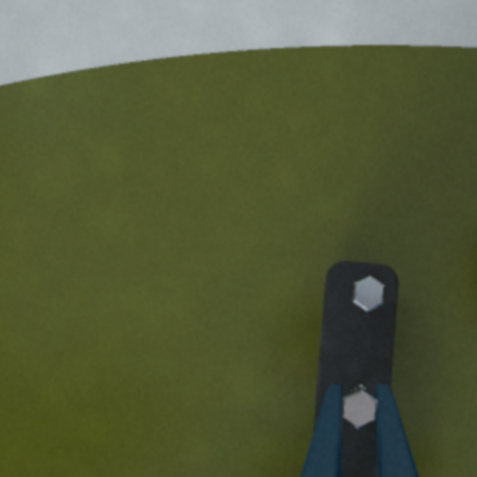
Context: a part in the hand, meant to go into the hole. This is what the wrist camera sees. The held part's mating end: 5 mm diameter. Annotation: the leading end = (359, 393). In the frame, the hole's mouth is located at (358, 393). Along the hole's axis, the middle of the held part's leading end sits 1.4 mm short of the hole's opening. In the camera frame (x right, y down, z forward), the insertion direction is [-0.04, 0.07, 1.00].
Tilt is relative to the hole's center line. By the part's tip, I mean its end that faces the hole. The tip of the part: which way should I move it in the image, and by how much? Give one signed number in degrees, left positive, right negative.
2°
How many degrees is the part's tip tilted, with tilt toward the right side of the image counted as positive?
2°
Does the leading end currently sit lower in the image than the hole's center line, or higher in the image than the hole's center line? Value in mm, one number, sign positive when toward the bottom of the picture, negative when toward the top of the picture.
-0.1
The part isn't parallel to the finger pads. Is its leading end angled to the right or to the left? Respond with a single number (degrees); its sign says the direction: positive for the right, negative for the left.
0
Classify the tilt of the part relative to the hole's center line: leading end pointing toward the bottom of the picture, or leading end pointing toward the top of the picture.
Up
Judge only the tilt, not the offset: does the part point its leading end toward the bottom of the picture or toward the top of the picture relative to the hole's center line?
Up
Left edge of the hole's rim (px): (349, 393)
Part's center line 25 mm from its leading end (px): (359, 409)
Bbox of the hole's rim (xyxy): [349, 383, 368, 402]
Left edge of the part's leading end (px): (350, 393)
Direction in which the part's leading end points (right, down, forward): [0.00, 0.04, 1.00]
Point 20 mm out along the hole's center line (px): (362, 401)
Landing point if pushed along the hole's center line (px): (358, 392)
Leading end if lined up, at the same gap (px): (359, 393)
